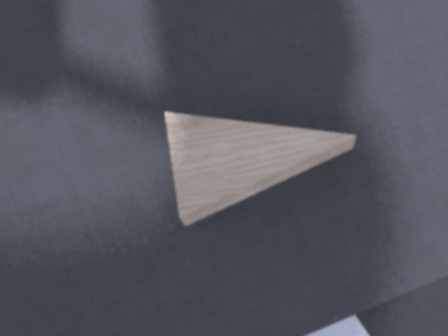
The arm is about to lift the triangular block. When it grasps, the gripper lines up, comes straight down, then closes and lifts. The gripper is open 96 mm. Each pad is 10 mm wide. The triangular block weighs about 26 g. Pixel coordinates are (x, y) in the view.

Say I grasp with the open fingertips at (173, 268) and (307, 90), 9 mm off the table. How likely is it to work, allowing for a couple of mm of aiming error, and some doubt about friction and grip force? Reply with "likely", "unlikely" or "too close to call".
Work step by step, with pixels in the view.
Way in: clear.
The fingers overlap it by 15 mm from their tips.
Width at the pads: 38 mm
Once gripped, the pads press on it about 15° from head-on.
Weight: about 26 g
Center of mass: (235, 160), 6 mm horizontally from the middle of where it's gripped
The pads can hold that.
Answer: likely
